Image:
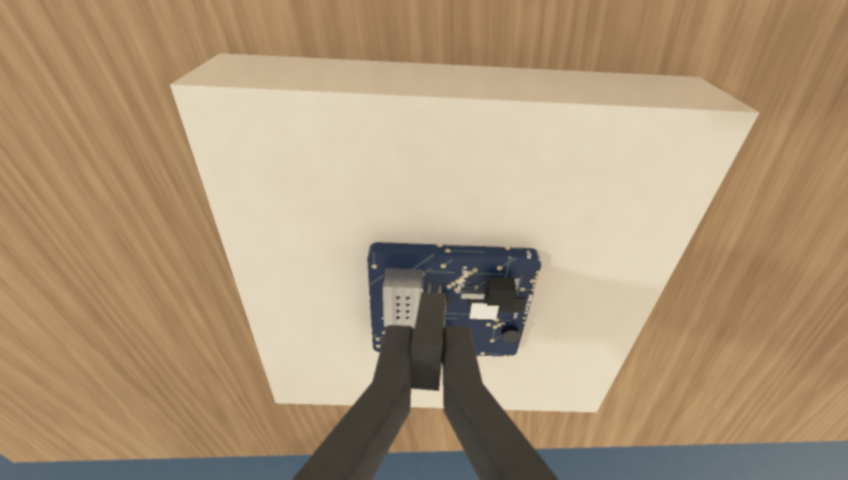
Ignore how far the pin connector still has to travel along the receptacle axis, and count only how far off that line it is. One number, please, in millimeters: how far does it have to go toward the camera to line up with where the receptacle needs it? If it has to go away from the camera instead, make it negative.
-8.9 mm
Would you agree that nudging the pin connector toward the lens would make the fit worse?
Yes
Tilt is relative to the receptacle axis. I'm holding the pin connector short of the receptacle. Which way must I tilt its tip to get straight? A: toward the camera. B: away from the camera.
A
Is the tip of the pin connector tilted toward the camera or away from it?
away
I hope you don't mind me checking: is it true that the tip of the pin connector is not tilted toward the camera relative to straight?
Yes
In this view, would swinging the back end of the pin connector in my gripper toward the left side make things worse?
Yes
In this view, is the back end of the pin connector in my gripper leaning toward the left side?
Yes
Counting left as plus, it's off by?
-11.3 mm
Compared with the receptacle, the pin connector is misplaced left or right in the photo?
Right
